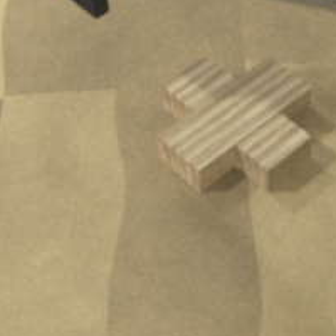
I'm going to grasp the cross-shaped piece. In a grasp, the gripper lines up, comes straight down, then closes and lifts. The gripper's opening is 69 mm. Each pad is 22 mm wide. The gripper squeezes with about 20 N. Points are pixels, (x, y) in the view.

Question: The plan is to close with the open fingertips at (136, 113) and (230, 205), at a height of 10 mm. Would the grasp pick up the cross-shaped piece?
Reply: Yes
